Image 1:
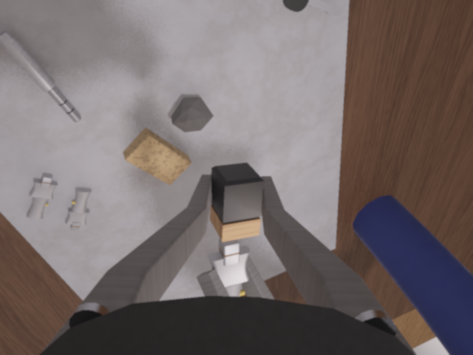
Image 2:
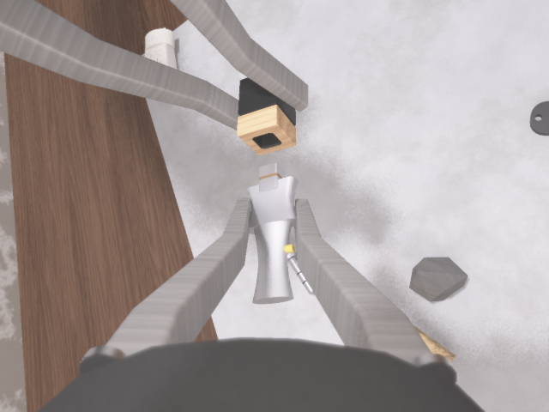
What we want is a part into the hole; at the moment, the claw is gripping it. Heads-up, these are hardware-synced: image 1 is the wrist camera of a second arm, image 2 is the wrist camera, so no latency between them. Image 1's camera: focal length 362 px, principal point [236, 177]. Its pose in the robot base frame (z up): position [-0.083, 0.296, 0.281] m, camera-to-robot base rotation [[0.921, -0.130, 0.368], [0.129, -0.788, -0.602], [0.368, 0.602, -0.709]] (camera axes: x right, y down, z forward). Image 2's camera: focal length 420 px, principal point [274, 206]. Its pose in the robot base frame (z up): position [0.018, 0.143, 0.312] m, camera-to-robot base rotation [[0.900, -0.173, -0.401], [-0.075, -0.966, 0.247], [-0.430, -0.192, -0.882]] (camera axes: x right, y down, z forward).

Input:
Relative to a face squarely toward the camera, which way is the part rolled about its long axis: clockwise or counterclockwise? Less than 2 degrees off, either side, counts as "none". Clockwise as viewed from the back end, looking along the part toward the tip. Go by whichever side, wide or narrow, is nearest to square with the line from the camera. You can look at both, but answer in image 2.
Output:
counterclockwise

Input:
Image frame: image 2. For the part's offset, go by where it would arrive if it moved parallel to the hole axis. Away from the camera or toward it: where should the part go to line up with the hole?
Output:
Toward it

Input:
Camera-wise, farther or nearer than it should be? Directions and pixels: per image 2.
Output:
Farther

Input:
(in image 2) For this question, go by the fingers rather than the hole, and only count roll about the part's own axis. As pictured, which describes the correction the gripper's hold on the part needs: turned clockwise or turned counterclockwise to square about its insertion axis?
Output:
It needs to be turned clockwise.

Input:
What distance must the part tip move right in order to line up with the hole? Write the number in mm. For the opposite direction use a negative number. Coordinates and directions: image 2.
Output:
-1.8

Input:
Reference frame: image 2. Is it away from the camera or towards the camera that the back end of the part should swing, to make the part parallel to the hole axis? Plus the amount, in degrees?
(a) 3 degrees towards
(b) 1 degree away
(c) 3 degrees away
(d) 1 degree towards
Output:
c

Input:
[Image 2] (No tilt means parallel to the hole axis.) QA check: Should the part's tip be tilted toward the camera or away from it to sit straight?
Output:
The tip should be tilted 3° toward the camera.

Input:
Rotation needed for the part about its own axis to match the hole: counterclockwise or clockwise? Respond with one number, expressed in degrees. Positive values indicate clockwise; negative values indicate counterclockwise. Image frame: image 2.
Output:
0
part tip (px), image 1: [229, 240]
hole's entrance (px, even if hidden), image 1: [233, 228]
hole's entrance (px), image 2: [267, 141]
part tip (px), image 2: [272, 169]
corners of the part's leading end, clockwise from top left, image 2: [258, 166], [276, 161], [286, 171], [268, 176]
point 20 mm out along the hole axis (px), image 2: [266, 195]
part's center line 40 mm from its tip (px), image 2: [272, 287]
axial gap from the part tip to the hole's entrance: 8.6 mm
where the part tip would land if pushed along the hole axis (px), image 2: [272, 147]
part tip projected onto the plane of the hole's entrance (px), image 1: [230, 222]
